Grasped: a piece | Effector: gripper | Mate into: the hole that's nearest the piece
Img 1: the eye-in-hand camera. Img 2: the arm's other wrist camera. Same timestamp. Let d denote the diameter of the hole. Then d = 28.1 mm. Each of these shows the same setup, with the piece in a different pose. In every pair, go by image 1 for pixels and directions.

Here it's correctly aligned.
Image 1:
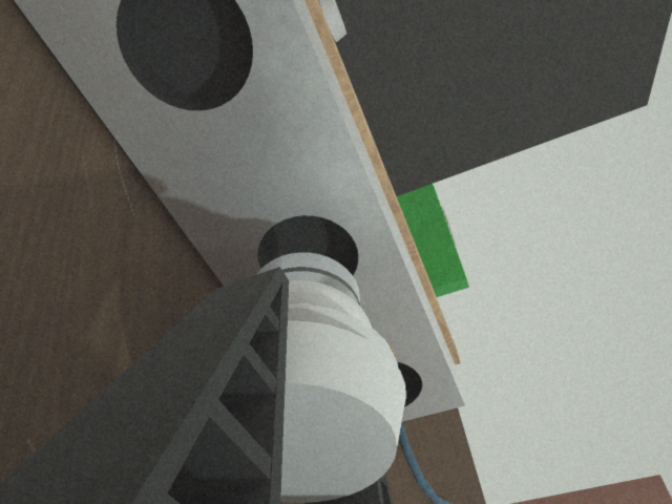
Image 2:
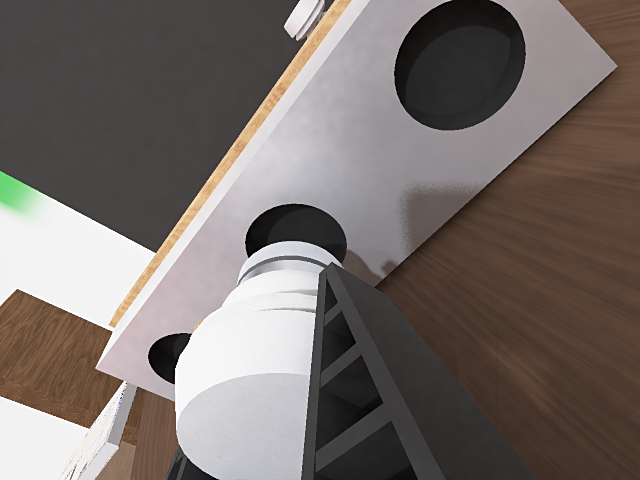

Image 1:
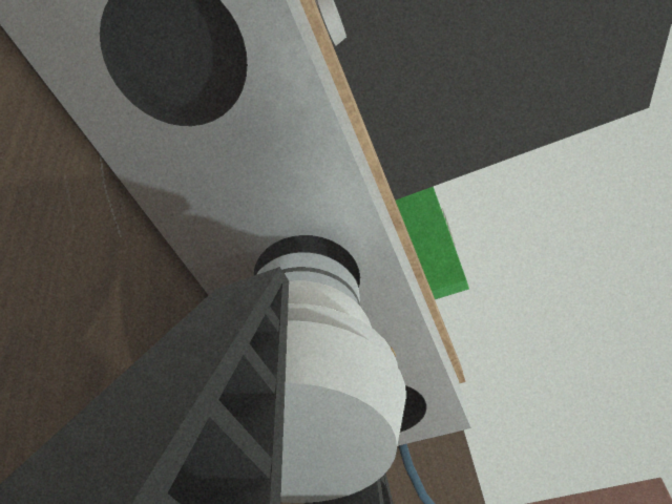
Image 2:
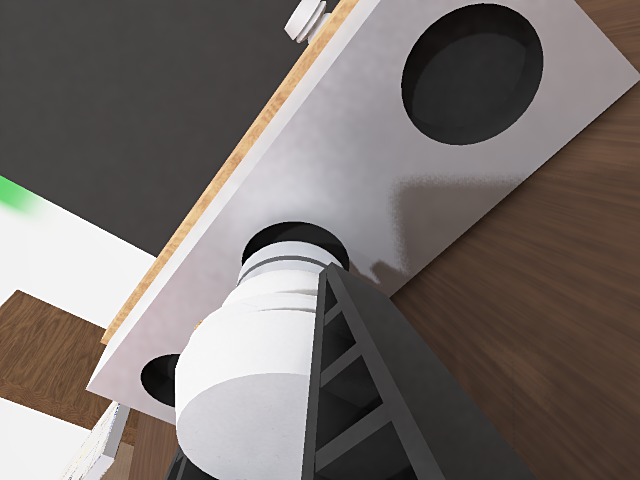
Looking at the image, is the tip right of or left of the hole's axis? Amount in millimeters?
0.1 mm left
